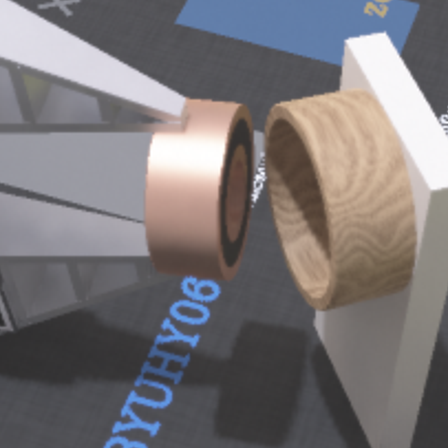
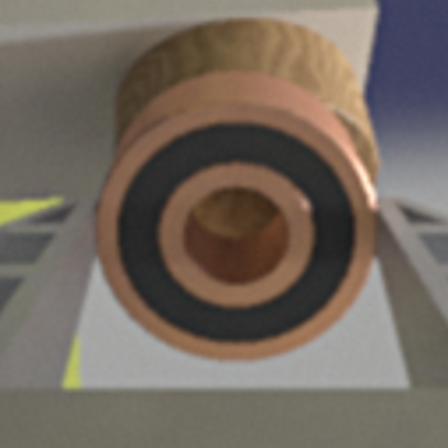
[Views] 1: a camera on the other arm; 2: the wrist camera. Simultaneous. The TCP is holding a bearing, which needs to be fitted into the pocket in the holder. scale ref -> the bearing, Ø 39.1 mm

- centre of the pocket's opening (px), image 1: [297, 209]
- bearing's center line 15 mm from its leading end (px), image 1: [171, 186]
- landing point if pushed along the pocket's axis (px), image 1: [279, 184]
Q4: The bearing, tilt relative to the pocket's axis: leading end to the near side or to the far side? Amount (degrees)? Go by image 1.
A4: near side, 25.4°
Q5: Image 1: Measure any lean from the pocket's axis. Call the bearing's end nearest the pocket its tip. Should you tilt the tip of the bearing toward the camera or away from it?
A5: away
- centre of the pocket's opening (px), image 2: [247, 186]
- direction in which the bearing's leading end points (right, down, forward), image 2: [0.00, -0.23, 0.97]
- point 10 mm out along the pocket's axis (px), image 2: [254, 234]
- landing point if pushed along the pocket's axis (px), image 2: [230, 144]
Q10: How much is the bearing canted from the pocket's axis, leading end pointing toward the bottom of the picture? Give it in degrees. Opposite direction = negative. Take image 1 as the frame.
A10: 17.7
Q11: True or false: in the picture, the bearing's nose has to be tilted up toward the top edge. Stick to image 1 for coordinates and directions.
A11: True
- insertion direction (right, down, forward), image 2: [-0.10, -0.68, 0.72]
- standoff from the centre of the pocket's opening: 10 mm
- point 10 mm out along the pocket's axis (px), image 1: [254, 219]
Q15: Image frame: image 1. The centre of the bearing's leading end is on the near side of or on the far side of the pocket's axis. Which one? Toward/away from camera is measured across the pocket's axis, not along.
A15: far side
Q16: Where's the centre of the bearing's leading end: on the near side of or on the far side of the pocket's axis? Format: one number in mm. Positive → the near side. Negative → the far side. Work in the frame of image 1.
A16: -10
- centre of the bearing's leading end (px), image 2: [236, 193]
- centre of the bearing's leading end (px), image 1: [236, 193]
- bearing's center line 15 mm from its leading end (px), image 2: [236, 234]
